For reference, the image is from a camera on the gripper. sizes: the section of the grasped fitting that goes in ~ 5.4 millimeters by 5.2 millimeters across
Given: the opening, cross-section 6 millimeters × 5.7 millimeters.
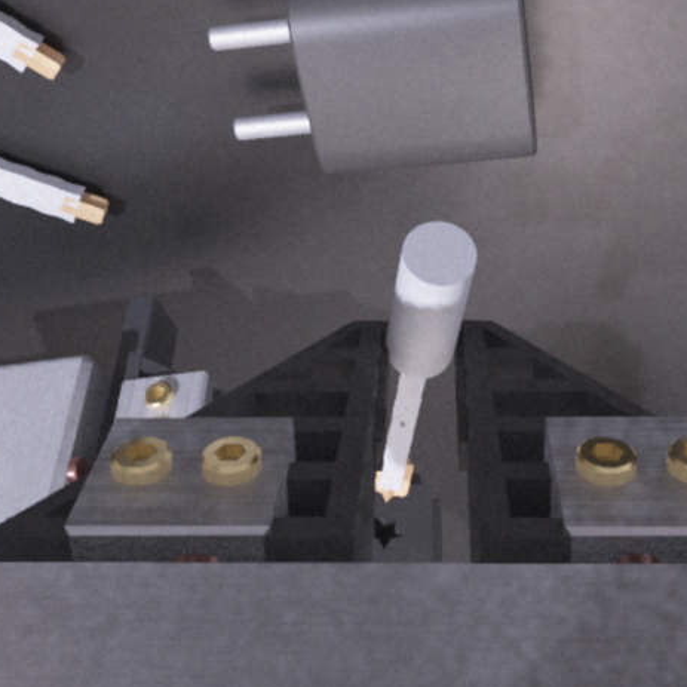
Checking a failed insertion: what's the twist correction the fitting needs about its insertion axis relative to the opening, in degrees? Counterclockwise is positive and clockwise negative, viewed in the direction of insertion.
10°

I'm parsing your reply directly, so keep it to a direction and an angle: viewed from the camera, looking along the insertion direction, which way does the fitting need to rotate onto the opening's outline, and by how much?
counterclockwise 10°

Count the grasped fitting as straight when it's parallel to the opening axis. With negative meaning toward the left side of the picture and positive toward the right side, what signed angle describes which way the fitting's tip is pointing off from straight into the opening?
-9°

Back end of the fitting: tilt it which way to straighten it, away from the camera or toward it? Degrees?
Toward the camera, 6°

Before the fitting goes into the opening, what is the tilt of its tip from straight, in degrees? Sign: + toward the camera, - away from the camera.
+6°

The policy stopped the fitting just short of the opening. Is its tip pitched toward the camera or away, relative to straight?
Its tip is pitched toward the camera.

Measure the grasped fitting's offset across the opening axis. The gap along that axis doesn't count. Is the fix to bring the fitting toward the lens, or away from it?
Toward the lens, 1 mm.

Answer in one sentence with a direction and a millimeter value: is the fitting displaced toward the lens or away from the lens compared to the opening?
It is displaced 1 mm away from the lens.

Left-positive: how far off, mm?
-1 mm

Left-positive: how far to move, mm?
1 mm

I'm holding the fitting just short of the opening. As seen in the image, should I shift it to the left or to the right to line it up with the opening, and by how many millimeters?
To the left, 1 mm
